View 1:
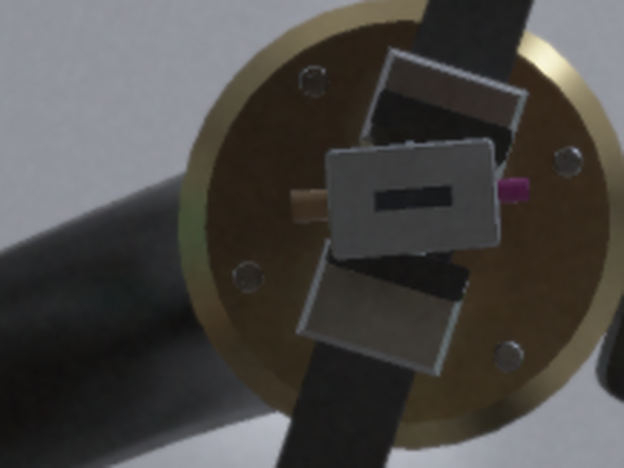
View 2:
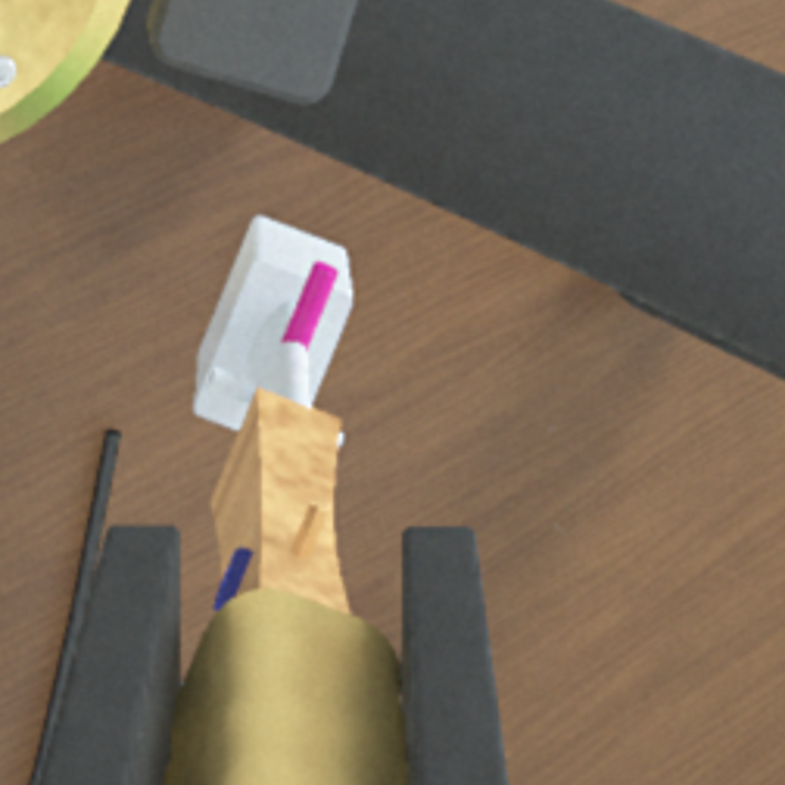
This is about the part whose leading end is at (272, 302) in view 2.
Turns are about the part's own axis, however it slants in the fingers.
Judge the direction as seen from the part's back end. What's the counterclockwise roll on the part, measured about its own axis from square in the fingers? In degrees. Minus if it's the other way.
-22.0

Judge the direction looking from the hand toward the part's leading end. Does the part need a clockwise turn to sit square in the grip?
No

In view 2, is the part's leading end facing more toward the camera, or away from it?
Away
